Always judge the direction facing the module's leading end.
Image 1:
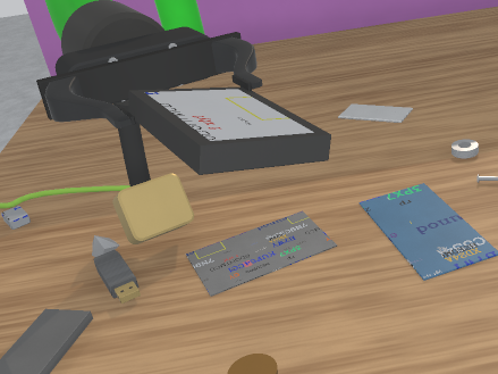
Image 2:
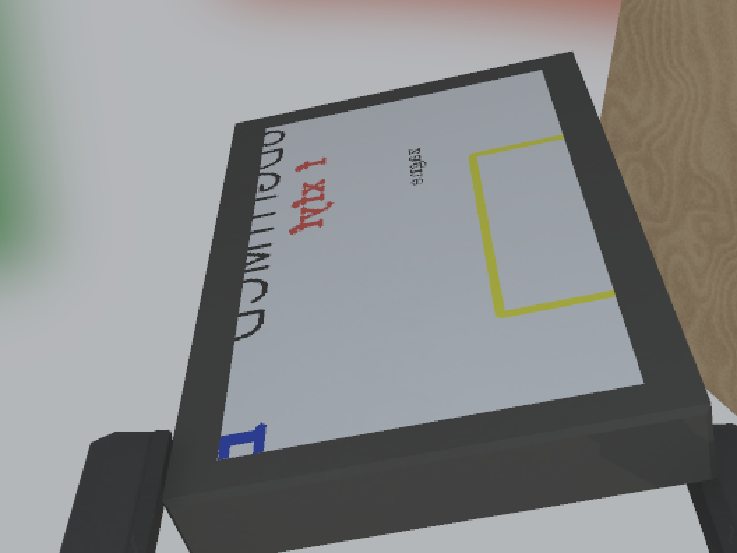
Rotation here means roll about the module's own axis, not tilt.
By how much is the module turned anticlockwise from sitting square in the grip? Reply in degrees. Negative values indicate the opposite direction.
-13.4
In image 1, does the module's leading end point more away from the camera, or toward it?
Toward
